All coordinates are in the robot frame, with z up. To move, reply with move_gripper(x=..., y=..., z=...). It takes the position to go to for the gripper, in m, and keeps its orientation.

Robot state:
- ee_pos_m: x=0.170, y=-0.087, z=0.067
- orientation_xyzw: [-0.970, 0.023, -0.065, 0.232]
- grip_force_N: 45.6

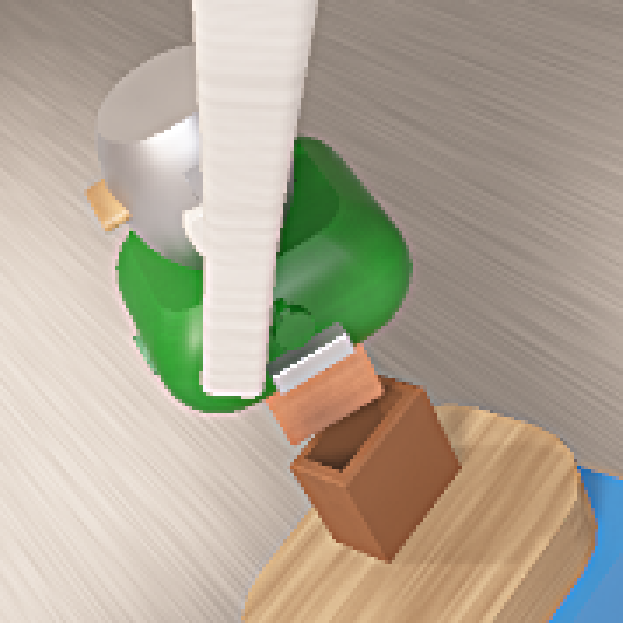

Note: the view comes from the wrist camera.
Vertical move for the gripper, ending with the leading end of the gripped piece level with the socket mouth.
move_gripper(x=0.170, y=-0.087, z=0.065)

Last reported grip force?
45.6 N
